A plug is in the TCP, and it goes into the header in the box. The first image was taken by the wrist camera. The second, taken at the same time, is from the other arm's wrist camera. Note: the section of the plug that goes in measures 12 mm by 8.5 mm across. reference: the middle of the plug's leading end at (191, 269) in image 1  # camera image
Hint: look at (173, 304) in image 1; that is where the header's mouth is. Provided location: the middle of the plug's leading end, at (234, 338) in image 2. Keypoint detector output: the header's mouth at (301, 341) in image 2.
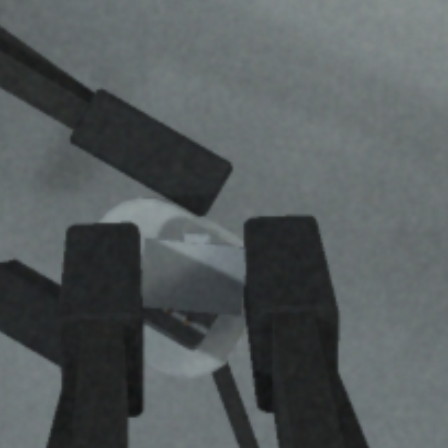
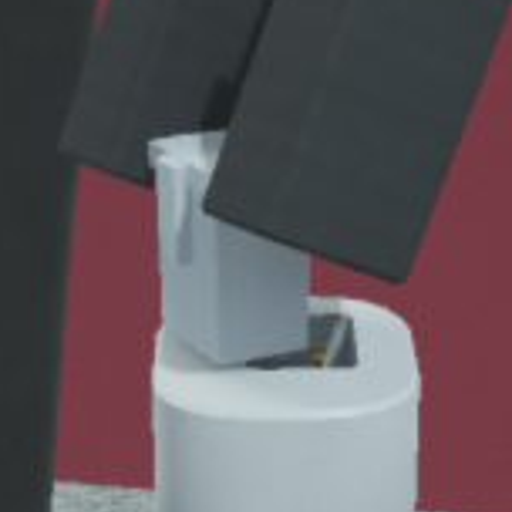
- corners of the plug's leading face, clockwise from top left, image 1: (152, 236), (236, 244), (230, 303), (146, 295)
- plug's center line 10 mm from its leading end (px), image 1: (192, 274)
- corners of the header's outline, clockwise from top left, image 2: (246, 314), (352, 313), (359, 368), (246, 370)
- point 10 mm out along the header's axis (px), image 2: (301, 225)
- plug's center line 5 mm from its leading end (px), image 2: (232, 280)
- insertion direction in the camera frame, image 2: [0.02, 0.88, 0.47]
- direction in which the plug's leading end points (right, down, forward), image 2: [0.03, 0.90, 0.43]
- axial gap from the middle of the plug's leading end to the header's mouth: 0.4 mm
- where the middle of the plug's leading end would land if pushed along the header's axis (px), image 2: (234, 342)
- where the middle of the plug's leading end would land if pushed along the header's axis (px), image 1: (191, 269)
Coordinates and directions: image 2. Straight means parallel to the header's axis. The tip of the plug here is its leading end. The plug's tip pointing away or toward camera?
toward
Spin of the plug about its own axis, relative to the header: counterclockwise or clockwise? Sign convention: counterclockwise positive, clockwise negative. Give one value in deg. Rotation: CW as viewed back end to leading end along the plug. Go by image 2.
25
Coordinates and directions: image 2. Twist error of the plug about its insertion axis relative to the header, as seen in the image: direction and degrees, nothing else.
counterclockwise 25°
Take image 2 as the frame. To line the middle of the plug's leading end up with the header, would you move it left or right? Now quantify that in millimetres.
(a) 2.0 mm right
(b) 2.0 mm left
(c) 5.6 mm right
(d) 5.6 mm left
c
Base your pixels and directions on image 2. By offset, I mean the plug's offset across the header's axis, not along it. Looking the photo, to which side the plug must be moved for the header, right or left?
Right
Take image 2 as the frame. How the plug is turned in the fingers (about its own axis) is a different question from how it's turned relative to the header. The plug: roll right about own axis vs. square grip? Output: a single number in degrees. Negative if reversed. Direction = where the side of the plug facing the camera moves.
-8
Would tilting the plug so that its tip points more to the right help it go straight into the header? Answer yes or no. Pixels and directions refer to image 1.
yes
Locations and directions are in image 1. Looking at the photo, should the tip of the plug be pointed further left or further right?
It should be pointed further right.
